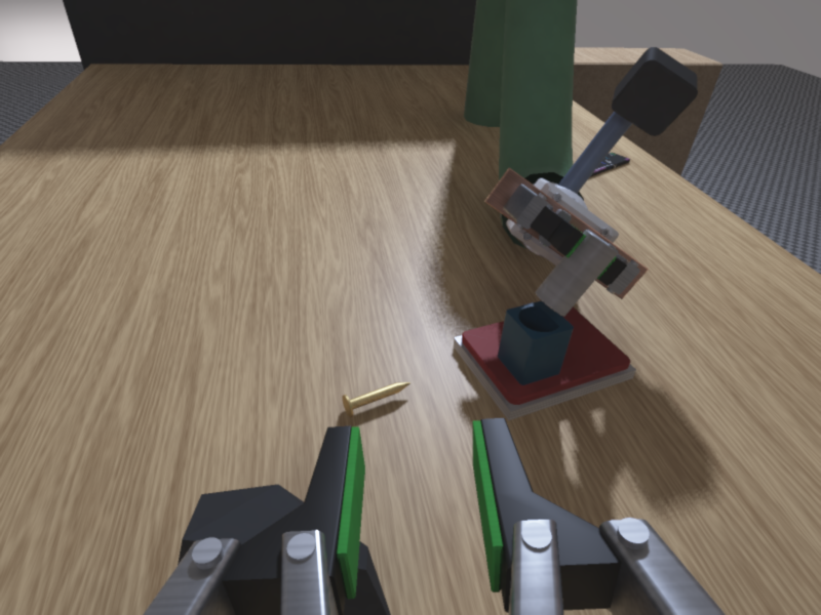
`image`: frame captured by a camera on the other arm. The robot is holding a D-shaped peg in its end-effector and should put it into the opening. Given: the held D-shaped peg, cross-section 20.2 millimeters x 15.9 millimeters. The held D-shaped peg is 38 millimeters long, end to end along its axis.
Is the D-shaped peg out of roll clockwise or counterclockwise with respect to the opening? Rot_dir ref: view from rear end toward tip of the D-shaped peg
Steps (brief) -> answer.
Across its tip, its midline runs from (538, 295) to (564, 314)
Matched to the opening, that would run from (542, 300) to (560, 309)
So it's rolled about 35° clockwise
Answer: Clockwise
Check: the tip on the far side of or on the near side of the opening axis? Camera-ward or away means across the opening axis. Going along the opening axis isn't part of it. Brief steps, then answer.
Tip at (551, 305), opening at (539, 318)
Gap along the axis ≈ 7.0 mm
Pushed straight in, it lands at (548, 316)
Its miss has a component of 4.7 px to the far side
Scale that way ≈ 1.2 px/mm
Offset = 4.7 / 1.2 = 3.9 mm
Answer: Far side
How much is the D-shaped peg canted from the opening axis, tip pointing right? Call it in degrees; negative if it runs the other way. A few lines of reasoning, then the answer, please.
Tip at (551, 305)
30 mm back along its center line: (592, 255)
If it were straight, that would be at (565, 252)
The difference has a component of 27.9 px right
At about 2.25 px/mm, that's 27.9 / 2.25 = 12.4 mm
Its rear end leans asin(12.4 / 30) = 24° that way, so its tip points left
Answer: -24
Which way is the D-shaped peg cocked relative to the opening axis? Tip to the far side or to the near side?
Near side
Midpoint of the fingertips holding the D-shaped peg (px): (591, 257)
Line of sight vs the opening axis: 53°
